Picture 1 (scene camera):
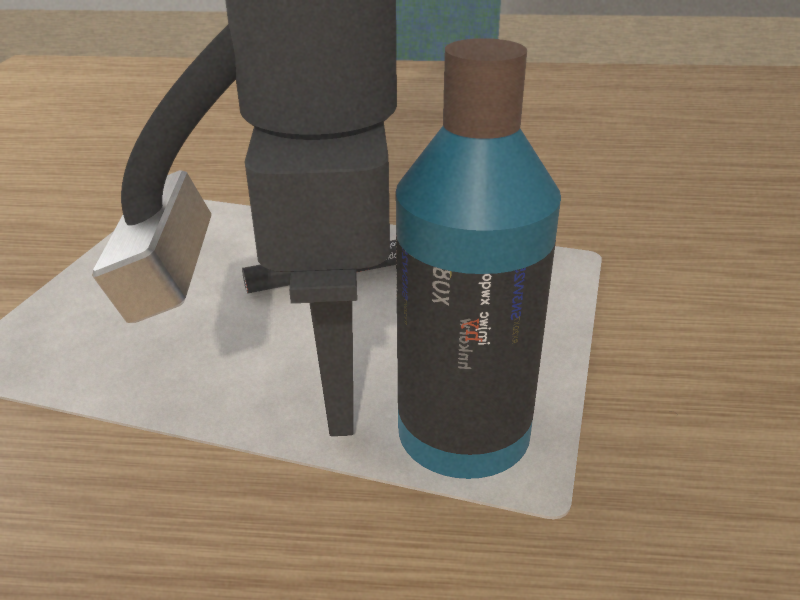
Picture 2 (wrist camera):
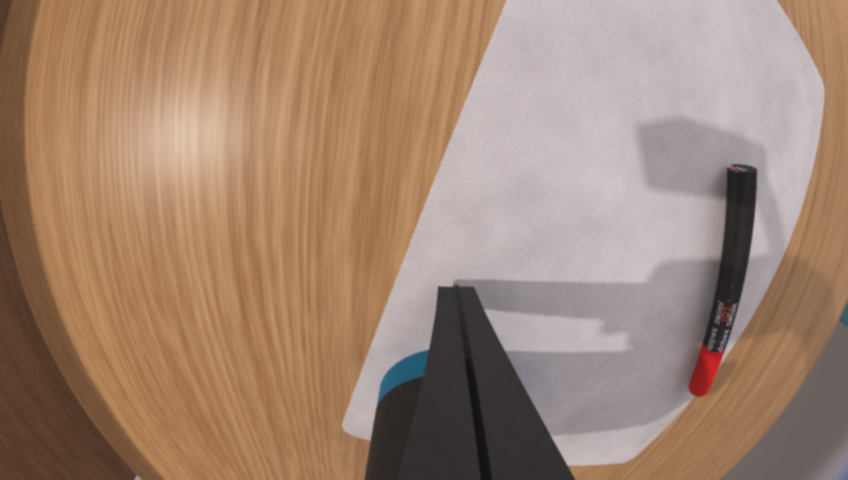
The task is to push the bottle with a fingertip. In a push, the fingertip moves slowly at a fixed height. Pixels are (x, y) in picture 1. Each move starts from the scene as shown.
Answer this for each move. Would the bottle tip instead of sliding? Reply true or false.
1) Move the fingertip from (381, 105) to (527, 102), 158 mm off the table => true
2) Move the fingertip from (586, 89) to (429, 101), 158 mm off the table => true
